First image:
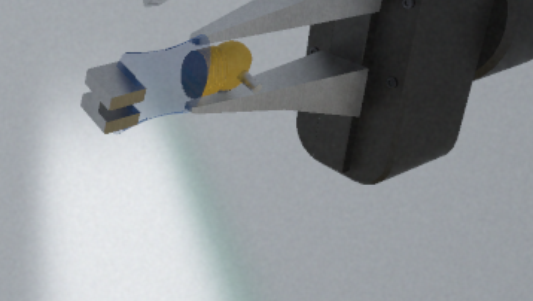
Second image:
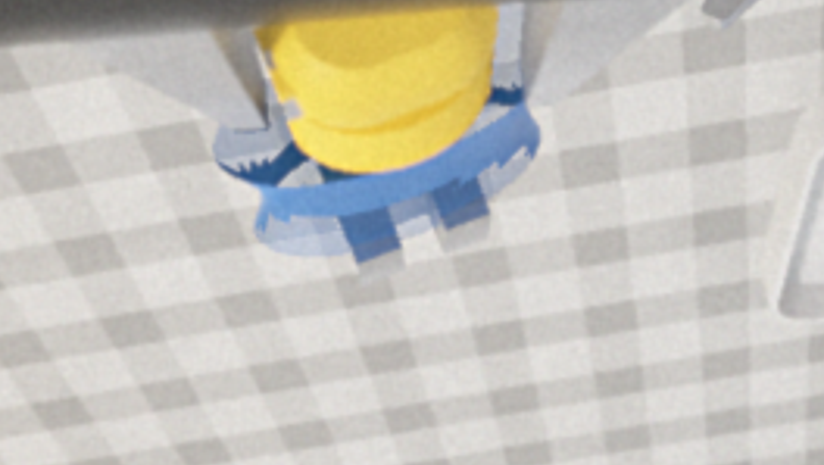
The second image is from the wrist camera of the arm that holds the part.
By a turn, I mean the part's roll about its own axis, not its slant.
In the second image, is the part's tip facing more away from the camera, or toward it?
Away

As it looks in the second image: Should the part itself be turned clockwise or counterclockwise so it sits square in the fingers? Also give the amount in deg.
Clockwise, 16°

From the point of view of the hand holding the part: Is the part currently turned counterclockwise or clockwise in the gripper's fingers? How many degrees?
Counterclockwise, 16°
